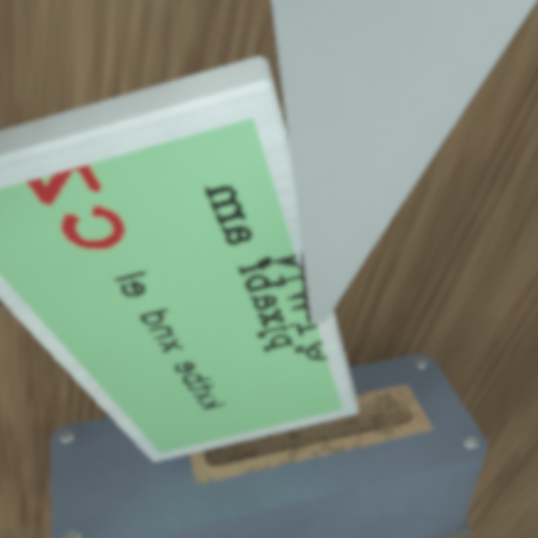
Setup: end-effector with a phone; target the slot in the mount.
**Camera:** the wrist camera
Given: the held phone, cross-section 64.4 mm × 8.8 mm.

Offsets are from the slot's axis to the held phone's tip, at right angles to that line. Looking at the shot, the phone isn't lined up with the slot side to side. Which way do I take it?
Right
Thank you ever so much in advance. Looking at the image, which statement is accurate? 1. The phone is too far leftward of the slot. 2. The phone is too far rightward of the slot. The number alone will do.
1
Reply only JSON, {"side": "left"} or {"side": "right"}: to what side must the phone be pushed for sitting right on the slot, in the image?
{"side": "right"}
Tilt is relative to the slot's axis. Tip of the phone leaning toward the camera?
No
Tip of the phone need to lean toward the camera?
Yes
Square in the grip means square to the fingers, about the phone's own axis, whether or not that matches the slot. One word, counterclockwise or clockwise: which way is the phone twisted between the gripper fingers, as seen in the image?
counterclockwise
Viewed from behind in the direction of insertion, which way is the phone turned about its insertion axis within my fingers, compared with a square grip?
Anticlockwise
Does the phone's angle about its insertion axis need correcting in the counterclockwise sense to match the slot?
Yes.
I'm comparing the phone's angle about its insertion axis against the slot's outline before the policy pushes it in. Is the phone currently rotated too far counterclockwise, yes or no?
No.
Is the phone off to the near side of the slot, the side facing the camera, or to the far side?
near
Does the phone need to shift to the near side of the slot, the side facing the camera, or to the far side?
far
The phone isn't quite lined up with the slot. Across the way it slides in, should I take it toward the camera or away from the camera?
away
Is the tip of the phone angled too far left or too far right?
Too far right
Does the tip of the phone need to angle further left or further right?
Further left
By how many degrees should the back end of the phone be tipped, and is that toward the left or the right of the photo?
12°, toward the right.
